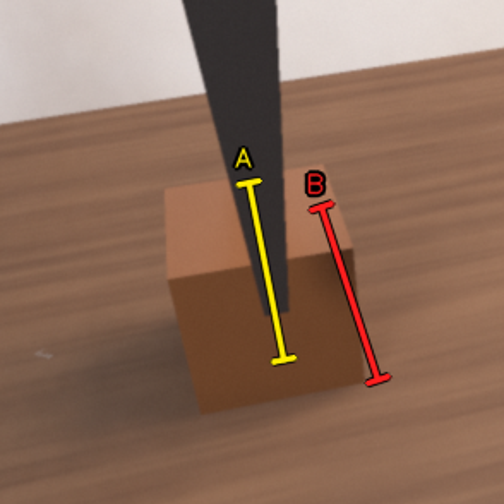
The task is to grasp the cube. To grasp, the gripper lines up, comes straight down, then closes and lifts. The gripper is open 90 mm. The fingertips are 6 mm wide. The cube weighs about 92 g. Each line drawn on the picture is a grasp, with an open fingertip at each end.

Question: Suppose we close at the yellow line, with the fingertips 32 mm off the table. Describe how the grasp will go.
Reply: It's held firmly, and lifts cleanly.
